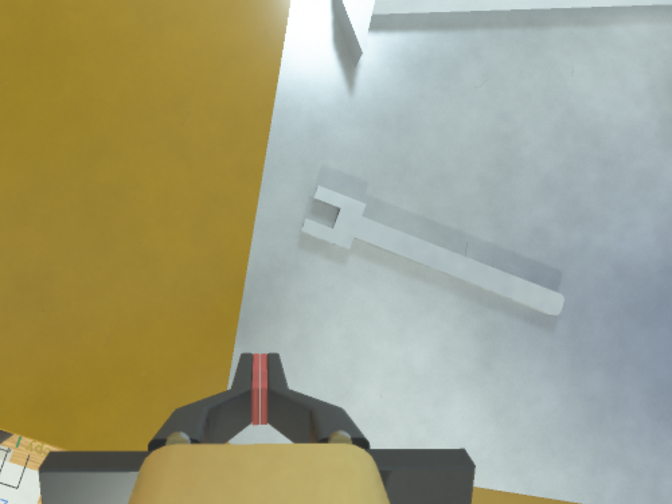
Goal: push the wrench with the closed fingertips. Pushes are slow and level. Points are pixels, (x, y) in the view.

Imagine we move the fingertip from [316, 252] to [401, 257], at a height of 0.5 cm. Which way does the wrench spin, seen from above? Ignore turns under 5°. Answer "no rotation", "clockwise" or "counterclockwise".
no rotation
